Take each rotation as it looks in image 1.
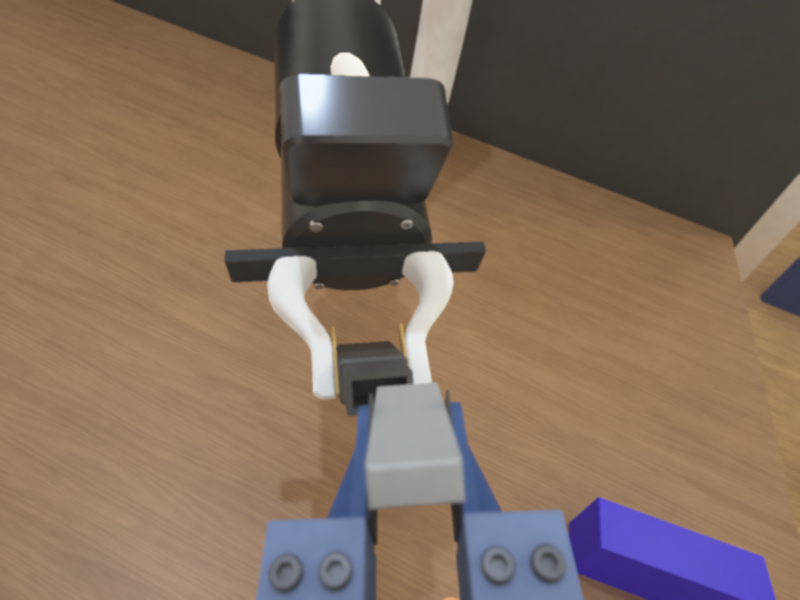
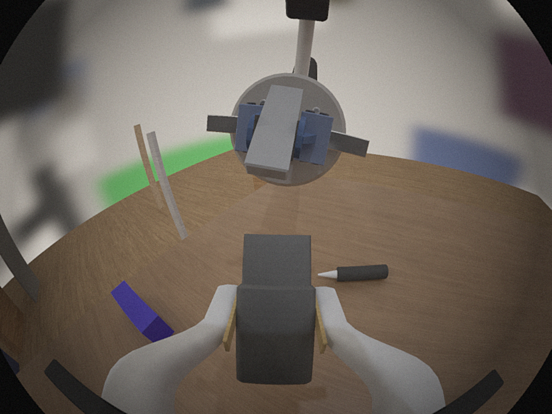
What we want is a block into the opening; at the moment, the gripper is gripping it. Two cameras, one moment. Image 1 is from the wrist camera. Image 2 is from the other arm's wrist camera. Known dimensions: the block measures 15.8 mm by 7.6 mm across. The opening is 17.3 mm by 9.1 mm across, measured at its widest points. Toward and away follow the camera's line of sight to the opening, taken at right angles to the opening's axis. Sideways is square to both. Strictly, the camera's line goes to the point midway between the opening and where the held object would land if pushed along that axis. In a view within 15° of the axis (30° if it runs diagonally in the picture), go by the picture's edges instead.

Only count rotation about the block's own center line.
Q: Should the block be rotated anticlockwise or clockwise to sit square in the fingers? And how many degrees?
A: 2 degrees clockwise
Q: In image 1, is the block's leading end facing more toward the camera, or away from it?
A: Away
